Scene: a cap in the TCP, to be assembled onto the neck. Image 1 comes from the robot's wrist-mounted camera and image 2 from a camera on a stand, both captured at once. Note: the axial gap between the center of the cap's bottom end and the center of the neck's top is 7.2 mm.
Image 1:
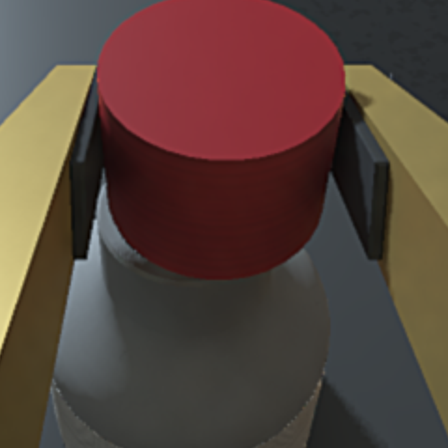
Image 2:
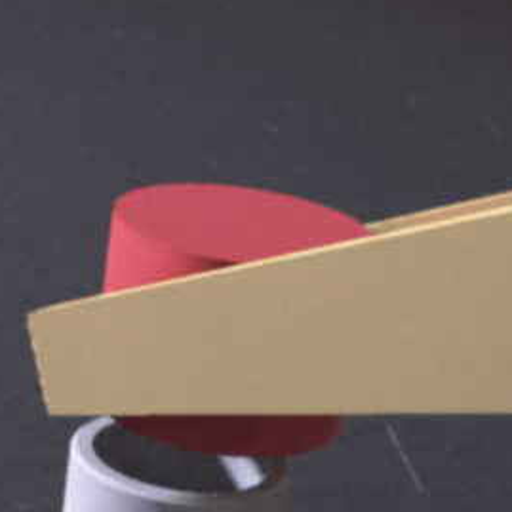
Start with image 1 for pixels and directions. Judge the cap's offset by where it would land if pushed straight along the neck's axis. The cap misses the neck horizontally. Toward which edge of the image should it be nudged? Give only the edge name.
left

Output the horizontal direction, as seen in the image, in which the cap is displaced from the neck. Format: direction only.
right
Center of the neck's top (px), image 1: (187, 205)
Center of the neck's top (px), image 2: (181, 453)
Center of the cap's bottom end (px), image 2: (217, 405)
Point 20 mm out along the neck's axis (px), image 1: (189, 127)
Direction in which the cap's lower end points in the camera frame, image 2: [-0.13, 0.89, 0.43]
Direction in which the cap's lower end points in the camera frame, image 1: [0.00, 0.76, 0.65]
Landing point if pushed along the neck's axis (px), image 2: (210, 450)
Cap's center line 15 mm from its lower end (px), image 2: (232, 308)
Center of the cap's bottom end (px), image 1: (214, 188)
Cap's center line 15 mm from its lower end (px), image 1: (217, 126)
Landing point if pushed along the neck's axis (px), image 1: (213, 214)
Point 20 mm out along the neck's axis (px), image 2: (200, 325)
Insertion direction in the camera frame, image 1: [0.00, 0.76, 0.65]

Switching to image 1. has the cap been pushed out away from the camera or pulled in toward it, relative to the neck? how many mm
pulled in toward the camera, 1.8 mm

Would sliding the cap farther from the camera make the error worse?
No

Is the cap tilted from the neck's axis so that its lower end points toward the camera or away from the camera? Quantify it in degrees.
0.0°
